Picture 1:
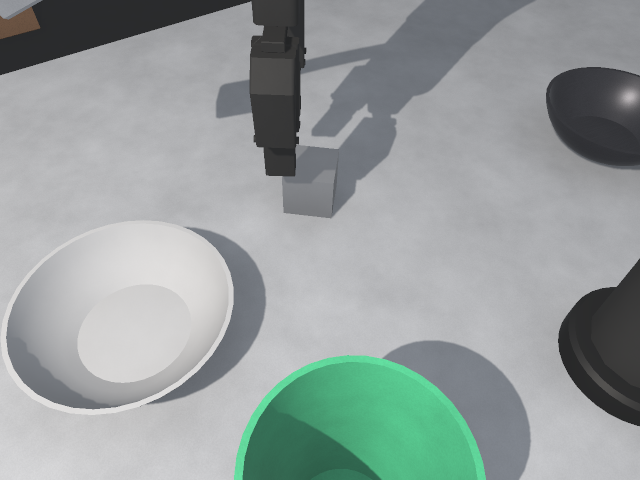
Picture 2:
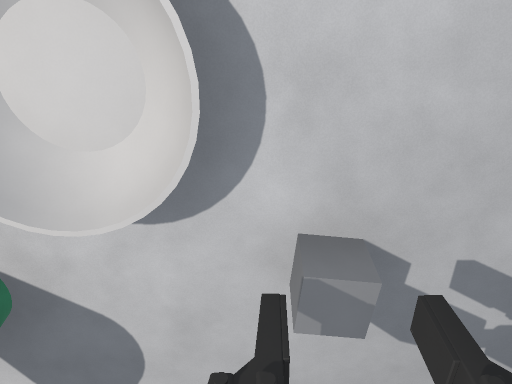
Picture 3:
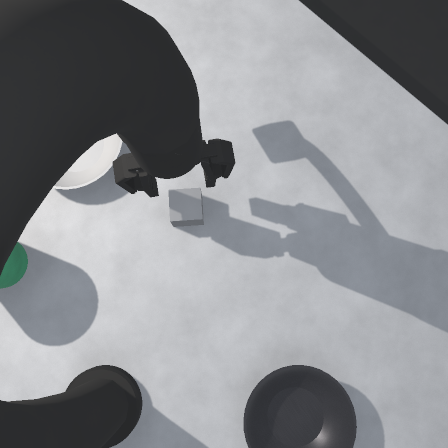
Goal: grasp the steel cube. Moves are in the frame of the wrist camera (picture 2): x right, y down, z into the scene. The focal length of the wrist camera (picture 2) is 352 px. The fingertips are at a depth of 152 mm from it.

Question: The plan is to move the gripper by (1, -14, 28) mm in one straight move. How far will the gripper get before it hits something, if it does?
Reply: All the way

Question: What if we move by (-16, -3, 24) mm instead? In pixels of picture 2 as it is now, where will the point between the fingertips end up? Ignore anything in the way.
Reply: (305, 289)

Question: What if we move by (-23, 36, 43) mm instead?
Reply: (286, 350)
